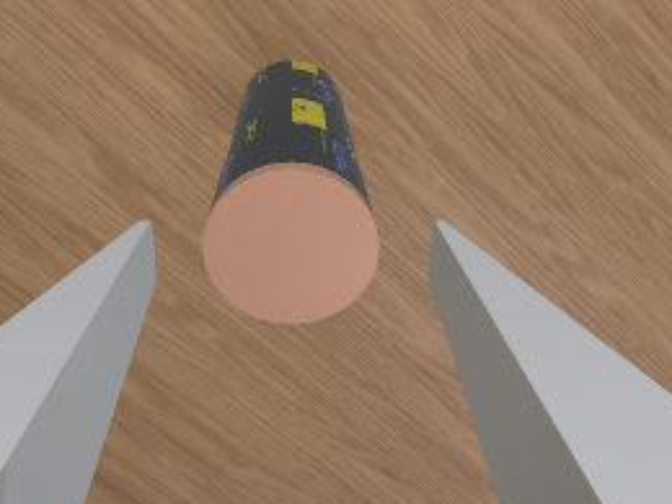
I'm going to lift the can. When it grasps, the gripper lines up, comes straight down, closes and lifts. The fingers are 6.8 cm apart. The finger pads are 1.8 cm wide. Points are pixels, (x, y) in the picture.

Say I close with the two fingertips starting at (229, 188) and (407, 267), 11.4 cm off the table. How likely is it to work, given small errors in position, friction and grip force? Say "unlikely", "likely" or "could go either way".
unlikely
